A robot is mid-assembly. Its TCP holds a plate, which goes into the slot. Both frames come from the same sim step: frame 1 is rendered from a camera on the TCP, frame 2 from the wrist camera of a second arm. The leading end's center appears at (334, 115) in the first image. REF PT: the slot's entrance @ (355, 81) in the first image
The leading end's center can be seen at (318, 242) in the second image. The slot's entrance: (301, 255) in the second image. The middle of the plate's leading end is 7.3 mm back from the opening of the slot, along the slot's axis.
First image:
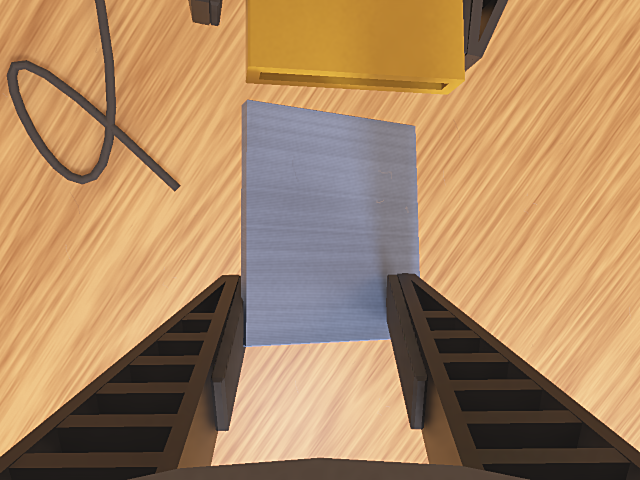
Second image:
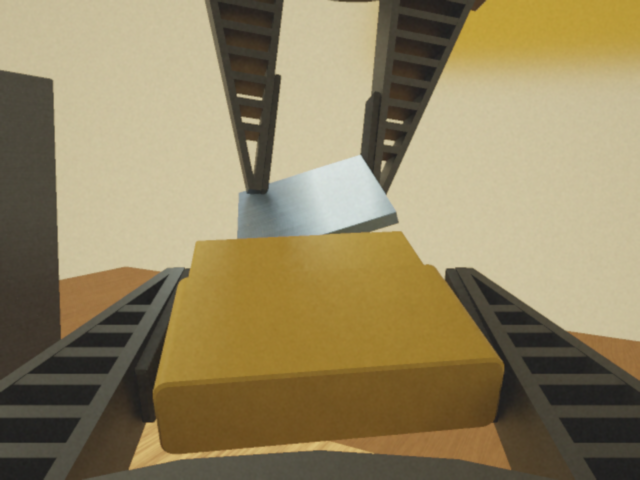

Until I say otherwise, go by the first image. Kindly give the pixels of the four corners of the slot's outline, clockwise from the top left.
(260, 72), (449, 83), (441, 90), (258, 79)
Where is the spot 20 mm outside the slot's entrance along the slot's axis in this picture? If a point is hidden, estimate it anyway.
(356, 176)
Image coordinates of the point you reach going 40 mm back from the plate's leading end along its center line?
(336, 310)
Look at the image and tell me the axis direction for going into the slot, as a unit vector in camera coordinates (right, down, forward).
[-0.01, -1.00, 0.08]
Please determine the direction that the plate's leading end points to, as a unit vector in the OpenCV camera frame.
[-0.01, -0.99, 0.10]
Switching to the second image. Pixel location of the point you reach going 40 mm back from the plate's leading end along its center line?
(302, 184)
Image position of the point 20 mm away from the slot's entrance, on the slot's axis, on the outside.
(294, 221)
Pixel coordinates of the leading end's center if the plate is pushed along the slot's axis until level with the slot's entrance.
(322, 255)
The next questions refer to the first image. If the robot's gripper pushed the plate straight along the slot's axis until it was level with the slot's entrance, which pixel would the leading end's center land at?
(333, 80)
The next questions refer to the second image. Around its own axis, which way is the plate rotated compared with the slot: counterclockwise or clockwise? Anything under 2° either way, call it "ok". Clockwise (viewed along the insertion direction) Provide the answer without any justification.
Clockwise
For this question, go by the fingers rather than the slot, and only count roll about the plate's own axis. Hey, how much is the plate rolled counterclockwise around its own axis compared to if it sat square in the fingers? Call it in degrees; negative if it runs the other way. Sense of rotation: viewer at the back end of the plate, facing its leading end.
-26
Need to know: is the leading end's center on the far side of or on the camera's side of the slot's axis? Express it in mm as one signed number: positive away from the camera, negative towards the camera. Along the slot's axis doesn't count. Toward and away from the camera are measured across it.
+1
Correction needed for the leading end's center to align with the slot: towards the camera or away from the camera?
Towards
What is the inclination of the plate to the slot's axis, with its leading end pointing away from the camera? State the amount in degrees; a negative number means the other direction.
+1
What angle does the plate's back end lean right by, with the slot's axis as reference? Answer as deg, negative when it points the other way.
+1
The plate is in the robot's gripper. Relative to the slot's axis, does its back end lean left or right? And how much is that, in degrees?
Right, 1°
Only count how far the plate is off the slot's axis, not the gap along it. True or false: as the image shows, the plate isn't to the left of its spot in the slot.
True
